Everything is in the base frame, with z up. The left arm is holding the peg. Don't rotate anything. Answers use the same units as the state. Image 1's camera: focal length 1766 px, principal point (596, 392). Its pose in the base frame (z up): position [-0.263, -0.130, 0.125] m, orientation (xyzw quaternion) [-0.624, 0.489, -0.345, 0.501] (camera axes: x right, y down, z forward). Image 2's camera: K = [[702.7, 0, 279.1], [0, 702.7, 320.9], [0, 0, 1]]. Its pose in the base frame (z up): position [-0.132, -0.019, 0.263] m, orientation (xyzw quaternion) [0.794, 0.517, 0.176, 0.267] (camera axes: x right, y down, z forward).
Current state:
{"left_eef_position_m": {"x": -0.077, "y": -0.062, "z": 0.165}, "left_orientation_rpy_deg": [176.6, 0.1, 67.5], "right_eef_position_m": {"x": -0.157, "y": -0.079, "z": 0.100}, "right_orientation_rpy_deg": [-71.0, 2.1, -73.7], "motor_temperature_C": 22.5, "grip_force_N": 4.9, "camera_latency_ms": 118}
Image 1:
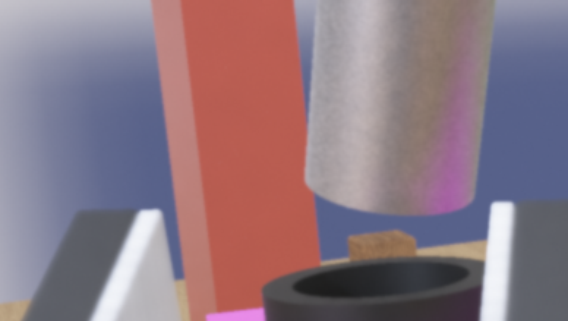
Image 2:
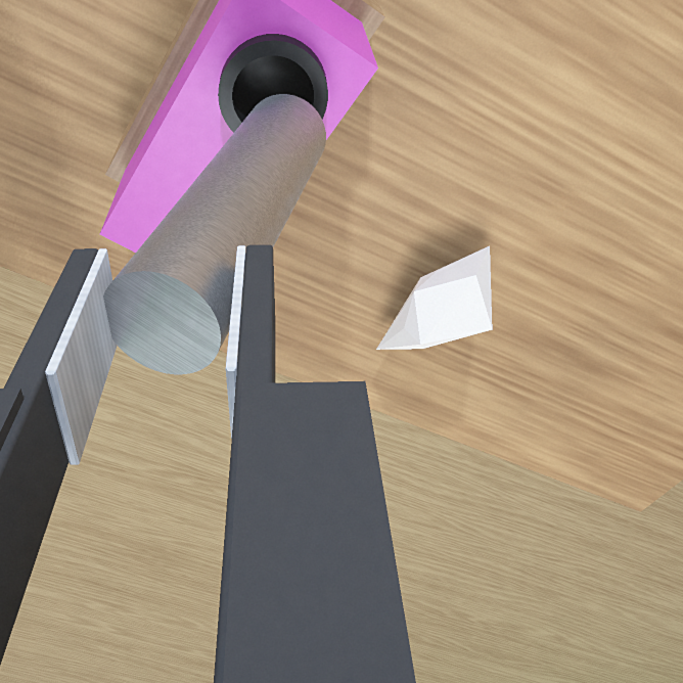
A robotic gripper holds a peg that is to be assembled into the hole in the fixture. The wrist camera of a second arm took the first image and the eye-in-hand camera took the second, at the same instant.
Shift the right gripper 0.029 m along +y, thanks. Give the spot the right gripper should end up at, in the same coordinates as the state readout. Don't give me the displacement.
{"x": -0.157, "y": -0.050, "z": 0.100}
